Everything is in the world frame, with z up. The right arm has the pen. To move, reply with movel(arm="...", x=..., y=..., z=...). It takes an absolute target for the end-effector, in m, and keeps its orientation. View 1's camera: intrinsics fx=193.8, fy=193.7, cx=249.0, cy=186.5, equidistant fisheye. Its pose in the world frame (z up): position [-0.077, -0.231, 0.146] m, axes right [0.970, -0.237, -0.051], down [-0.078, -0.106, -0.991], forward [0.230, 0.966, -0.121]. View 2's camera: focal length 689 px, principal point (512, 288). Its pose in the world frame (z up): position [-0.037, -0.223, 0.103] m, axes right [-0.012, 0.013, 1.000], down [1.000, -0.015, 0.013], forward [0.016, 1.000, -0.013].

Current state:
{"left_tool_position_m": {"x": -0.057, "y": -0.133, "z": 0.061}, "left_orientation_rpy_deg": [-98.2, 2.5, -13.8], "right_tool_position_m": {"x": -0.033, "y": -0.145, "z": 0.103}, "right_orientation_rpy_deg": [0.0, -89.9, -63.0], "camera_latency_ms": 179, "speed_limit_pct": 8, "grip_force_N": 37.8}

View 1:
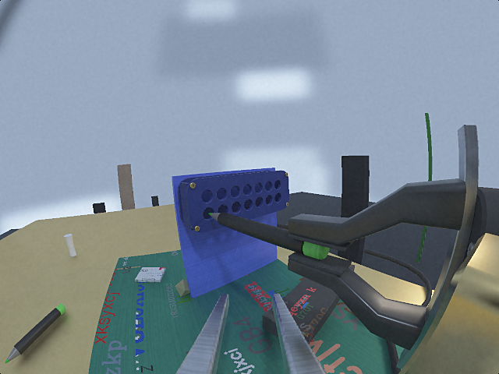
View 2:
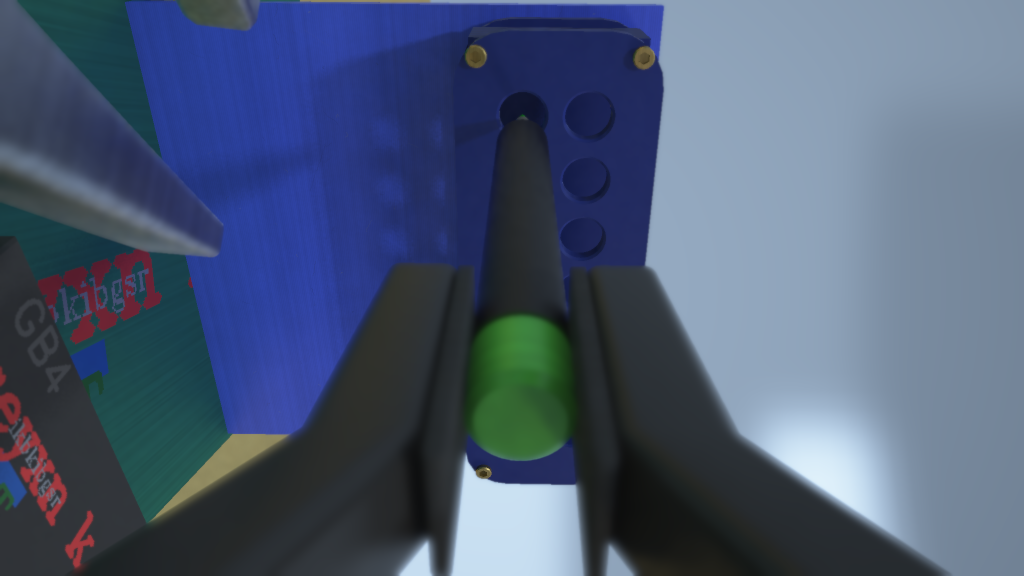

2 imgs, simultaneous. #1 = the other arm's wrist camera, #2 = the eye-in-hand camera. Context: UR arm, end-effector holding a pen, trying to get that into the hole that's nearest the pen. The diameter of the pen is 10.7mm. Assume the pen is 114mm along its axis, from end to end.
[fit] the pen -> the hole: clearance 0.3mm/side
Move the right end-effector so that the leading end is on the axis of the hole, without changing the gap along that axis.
movel(arm="right", x=-0.033, y=-0.145, z=0.103)
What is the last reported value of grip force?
37.8 N
